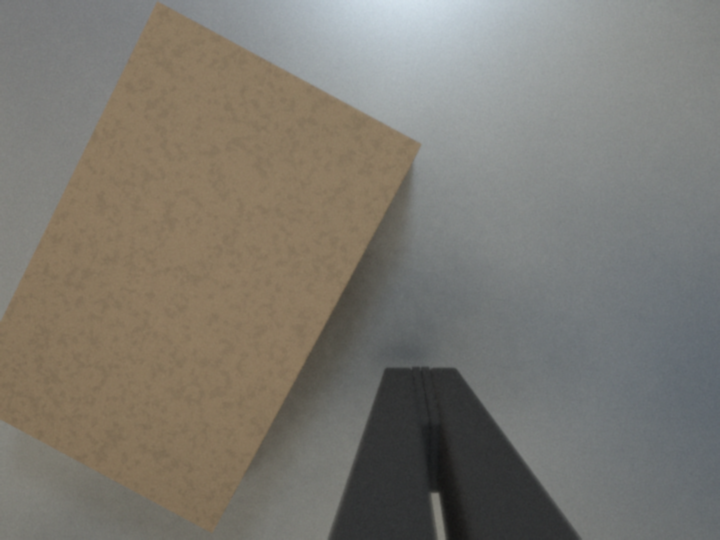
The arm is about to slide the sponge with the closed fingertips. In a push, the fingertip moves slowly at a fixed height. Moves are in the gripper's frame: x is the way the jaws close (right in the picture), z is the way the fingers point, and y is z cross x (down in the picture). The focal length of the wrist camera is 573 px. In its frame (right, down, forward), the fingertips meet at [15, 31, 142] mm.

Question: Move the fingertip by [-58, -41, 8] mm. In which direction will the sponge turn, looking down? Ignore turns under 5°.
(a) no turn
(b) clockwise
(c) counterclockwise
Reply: c

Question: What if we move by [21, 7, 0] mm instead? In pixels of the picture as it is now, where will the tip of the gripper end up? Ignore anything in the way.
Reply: [502, 422]

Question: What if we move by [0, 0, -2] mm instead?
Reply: [420, 400]

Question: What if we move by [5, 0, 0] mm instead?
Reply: [441, 396]

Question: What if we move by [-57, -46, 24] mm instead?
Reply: [204, 198]
